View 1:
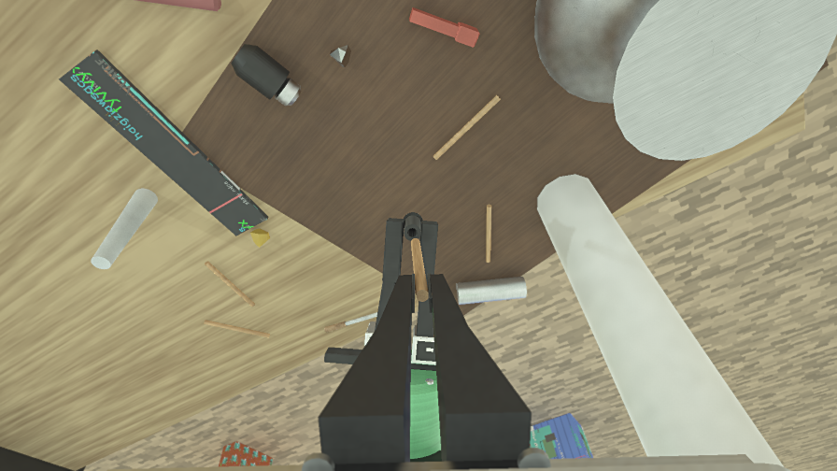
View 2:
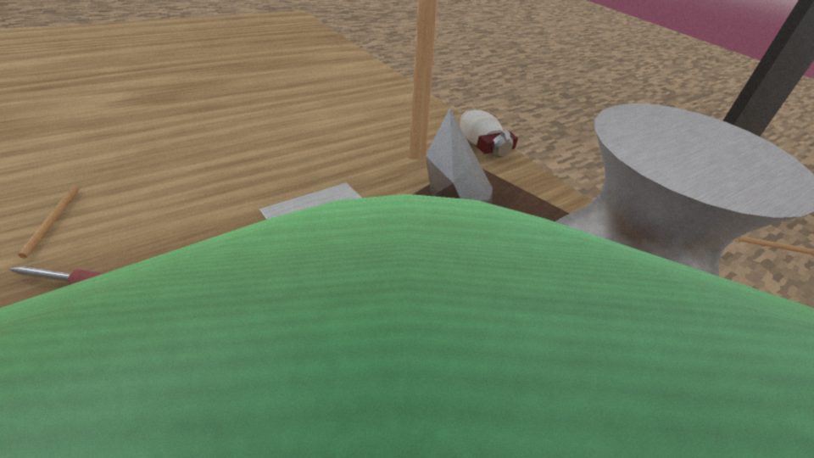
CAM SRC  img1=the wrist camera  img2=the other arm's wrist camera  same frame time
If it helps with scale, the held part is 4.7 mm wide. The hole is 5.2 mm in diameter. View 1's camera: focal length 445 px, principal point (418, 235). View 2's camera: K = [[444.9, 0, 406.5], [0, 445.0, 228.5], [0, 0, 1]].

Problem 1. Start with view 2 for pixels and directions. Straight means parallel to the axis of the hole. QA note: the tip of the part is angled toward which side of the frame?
Left
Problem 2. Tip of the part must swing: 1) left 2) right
2
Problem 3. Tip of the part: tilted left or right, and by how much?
Left by 2°
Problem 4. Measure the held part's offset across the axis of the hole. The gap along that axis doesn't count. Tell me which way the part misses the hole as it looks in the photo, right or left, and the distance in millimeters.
Right, 1.7 millimeters
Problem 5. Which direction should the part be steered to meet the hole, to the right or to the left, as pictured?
It should be steered to the left.
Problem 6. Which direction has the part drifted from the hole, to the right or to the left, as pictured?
It has drifted to the right.
